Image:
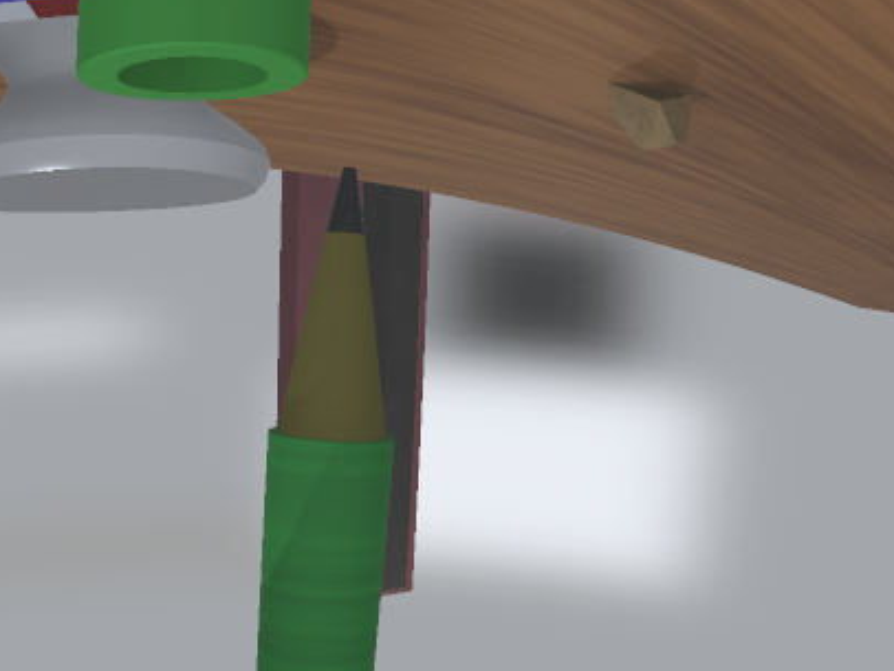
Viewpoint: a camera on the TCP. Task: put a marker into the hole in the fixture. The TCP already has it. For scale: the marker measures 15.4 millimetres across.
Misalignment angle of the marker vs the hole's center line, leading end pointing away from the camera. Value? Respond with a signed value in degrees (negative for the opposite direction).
-1
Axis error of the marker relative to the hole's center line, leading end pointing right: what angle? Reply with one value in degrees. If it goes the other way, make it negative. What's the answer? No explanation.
+2
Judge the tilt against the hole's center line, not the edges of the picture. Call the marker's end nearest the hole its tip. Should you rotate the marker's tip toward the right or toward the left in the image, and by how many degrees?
Toward the left, 2°
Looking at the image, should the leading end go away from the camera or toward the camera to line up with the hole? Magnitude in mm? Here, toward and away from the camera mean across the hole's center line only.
toward, 0.3 mm
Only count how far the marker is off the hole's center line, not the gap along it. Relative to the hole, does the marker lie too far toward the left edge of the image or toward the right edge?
It lies too far toward the right edge.
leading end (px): [349, 168]
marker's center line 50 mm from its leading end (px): [322, 567]
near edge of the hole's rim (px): [186, 56]
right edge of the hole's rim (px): [268, 75]
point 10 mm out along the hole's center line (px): [190, 154]
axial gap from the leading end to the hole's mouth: 11.4 mm
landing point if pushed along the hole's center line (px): [352, 79]
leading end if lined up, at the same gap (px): [190, 165]
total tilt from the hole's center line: 3°
